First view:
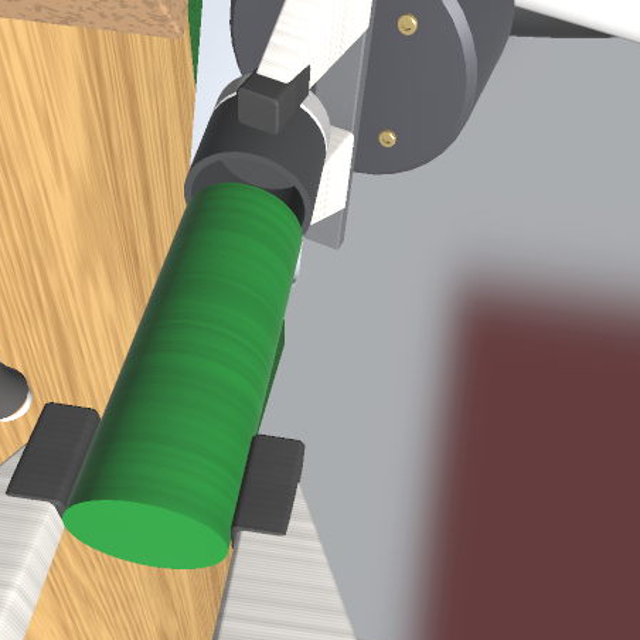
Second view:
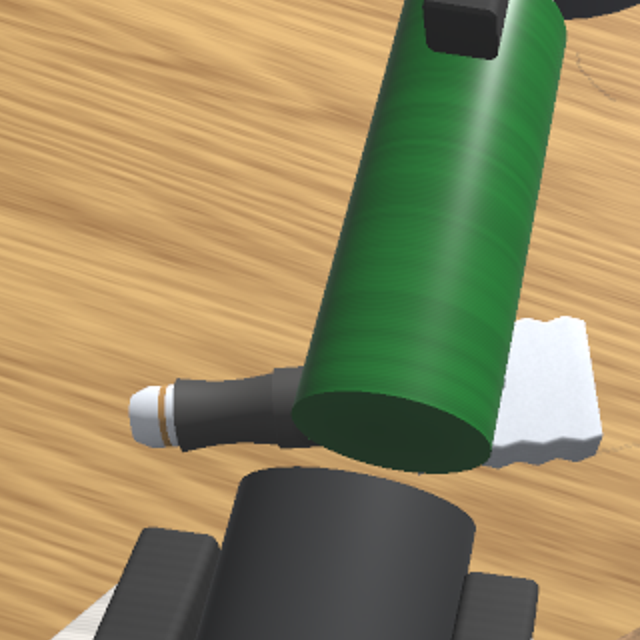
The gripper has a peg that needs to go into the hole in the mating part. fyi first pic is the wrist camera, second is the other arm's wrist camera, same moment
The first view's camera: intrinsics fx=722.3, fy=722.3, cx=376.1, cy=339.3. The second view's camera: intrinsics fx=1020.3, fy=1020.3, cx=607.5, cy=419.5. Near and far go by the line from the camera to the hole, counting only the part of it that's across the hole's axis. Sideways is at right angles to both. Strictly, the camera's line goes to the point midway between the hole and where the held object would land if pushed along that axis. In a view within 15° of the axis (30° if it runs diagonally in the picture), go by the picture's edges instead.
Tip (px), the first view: [243, 229]
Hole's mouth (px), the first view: [248, 205]
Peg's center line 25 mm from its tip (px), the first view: [214, 322]
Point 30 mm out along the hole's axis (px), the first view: [215, 310]
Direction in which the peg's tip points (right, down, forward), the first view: [0.10, -0.78, 0.62]
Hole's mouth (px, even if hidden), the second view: [359, 511]
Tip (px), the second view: [392, 435]
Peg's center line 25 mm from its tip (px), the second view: [431, 262]
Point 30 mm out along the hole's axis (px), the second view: [409, 294]
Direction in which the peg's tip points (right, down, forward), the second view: [-0.12, 0.90, -0.41]
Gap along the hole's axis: 9.6 mm
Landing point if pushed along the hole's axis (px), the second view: [375, 510]
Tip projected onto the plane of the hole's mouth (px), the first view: [253, 198]

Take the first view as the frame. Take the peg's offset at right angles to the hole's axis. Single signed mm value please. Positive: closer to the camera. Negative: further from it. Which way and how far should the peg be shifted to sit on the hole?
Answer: -2.2

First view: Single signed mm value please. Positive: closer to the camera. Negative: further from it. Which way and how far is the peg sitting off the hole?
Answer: 2.2

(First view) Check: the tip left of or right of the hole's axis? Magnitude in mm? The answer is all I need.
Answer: Right, 0.6 mm

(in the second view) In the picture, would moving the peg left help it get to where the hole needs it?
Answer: Yes
